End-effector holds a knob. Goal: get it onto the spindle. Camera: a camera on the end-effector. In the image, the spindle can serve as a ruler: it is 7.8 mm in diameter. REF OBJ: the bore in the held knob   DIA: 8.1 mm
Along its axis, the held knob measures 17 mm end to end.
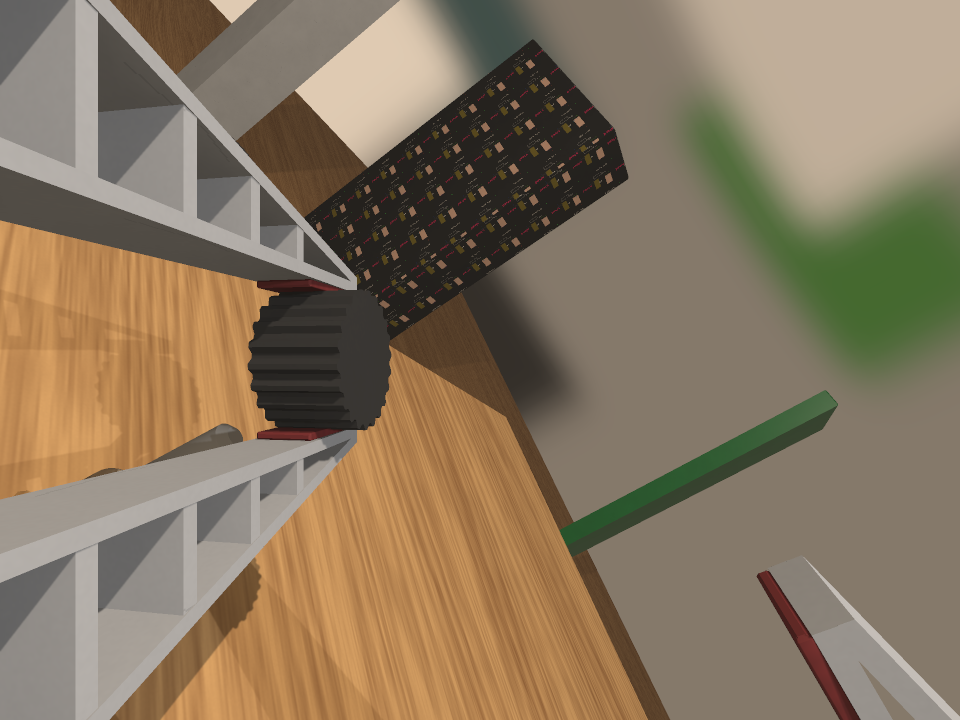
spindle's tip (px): (235, 436)
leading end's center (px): (289, 359)
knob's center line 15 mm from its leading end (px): (358, 359)
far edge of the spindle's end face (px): (240, 432)
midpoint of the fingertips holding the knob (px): (334, 360)
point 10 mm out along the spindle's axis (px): (272, 416)
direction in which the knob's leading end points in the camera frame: [-0.99, 0.00, 0.16]
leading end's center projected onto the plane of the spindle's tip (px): (206, 405)
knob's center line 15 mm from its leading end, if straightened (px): (350, 326)
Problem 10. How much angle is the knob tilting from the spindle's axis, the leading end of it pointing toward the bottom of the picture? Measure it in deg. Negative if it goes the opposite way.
-26
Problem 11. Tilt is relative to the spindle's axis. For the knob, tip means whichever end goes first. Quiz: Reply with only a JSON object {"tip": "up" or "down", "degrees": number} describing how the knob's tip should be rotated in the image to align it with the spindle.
{"tip": "down", "degrees": 26}
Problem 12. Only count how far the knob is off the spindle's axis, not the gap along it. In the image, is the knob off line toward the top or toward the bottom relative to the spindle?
Toward the top
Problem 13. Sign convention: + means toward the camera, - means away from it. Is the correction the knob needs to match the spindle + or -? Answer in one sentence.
The correction is -.
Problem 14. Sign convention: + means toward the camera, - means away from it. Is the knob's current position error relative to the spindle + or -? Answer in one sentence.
The error is +.
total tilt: 27°
